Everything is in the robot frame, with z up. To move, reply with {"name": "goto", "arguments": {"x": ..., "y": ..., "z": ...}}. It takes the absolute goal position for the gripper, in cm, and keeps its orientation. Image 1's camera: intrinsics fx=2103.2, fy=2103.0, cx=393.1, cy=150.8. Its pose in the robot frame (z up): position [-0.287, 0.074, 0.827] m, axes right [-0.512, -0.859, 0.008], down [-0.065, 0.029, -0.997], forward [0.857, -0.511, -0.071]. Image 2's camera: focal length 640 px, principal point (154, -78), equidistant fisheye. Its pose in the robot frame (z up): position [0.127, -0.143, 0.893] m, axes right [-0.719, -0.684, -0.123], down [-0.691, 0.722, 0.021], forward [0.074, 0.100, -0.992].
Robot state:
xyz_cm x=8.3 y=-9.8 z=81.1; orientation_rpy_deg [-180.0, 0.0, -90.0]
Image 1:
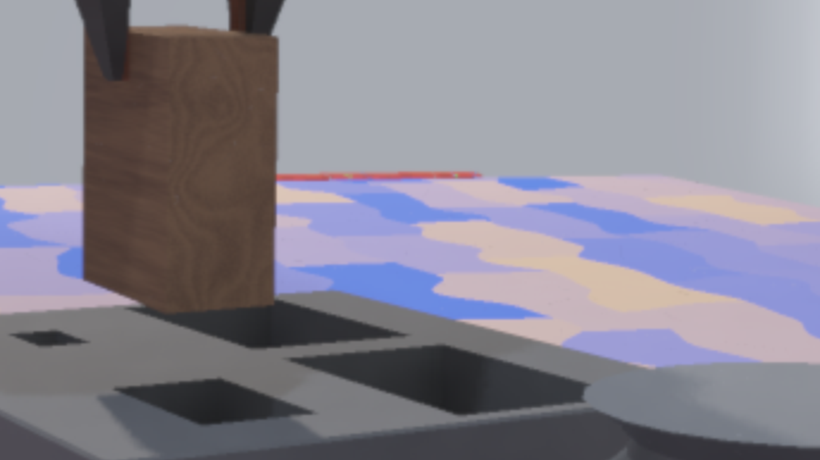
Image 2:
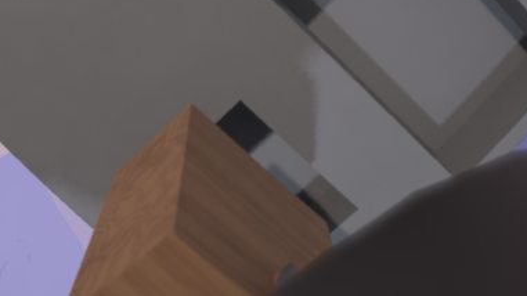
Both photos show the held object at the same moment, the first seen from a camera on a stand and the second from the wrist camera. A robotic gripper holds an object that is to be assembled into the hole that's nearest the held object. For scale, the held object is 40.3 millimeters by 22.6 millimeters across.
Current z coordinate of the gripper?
81.1
